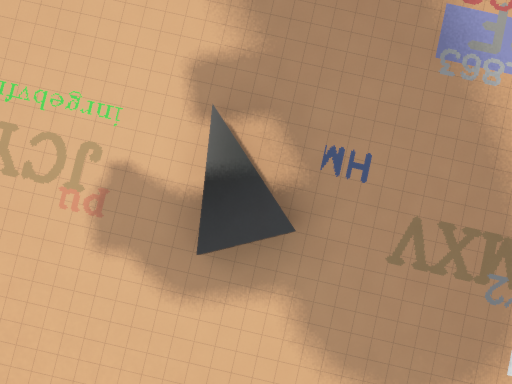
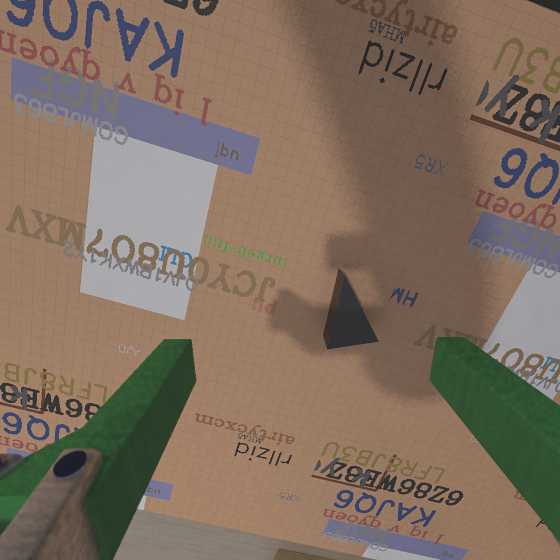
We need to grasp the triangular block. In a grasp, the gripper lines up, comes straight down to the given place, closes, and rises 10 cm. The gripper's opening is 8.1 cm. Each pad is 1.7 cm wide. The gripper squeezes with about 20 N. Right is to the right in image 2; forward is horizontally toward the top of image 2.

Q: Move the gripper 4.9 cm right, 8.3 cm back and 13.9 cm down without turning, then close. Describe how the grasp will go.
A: The fingers miss it, and close on air.

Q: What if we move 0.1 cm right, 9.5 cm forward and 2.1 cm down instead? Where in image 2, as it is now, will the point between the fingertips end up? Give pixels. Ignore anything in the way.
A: (318, 58)

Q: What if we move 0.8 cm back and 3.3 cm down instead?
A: (304, 335)

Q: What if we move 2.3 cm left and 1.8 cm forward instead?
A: (242, 310)

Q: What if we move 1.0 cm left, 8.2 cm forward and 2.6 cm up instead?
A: (284, 12)

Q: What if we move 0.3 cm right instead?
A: (322, 360)

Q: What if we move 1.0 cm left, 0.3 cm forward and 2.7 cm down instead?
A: (283, 318)

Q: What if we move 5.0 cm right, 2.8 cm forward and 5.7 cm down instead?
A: (400, 249)
